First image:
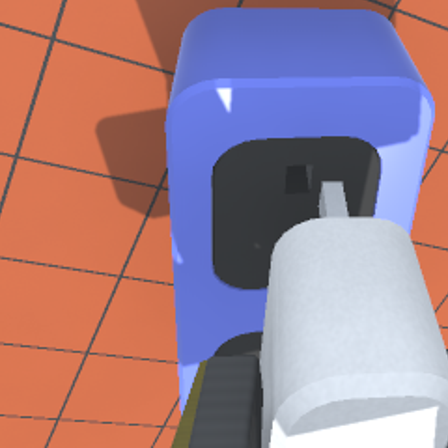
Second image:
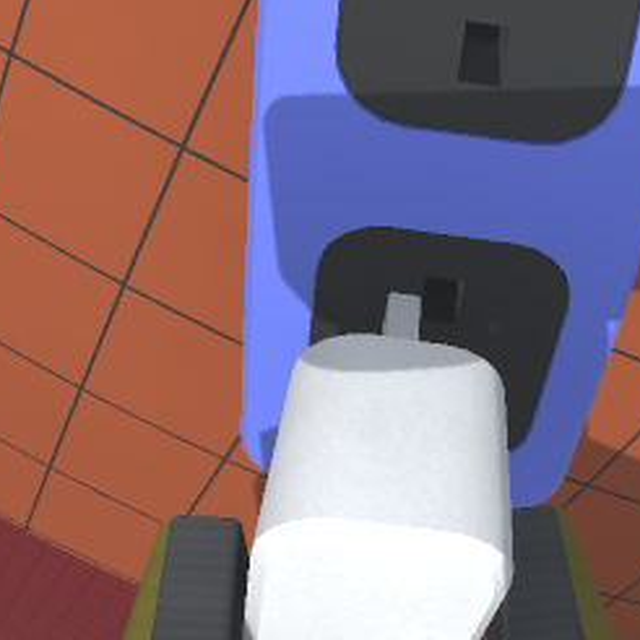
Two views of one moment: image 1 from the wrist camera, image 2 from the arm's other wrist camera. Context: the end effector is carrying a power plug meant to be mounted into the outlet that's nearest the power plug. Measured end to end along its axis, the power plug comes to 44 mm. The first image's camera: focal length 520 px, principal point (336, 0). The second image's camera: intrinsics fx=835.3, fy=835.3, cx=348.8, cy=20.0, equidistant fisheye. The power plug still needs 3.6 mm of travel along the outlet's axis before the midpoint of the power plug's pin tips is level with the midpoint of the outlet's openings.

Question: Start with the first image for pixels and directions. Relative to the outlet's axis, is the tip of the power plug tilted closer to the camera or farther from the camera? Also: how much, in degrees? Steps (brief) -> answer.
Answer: If it were straight, the power plug would be seen about 50° from end-on
It's seen about 47° from end-on
Its tail end leans 50 - 47 = 3° closer to the camera, so its tip points farther from the camera
Answer: 3° farther

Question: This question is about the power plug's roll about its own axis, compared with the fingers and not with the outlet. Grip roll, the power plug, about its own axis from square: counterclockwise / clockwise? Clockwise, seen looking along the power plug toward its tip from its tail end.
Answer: clockwise

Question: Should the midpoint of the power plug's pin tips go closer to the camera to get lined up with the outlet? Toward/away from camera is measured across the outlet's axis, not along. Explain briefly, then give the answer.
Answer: The first image: tip at (323, 233), outlet at (295, 218)
The second image: tip at (388, 367), outlet at (429, 359)
Let g be the gap along the axis, d the offset away from the first image's camera, and s the offset to the right in the first image
s ≈ 5.4 mm
In the first image it looks 3.7 mm out along the axis: 0.74 g + 0.67 d - 0.02 s = 3.7
In the second image it looks 1.6 mm out along the axis: 0.66 g - 0.74 d + 0.08 s = 1.6
Solving: g = 3.6 mm, d = 1.7 mm
Answer: yes
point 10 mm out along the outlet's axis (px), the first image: (300, 259)
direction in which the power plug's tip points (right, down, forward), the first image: [-0.12, -0.38, 0.92]
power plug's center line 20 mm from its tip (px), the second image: (377, 478)
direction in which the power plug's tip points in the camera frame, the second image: [0.10, -0.36, 0.93]
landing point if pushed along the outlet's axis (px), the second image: (391, 350)
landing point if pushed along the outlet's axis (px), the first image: (321, 219)

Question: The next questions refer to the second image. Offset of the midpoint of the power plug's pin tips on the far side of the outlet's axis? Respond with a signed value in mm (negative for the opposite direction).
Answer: -0.9
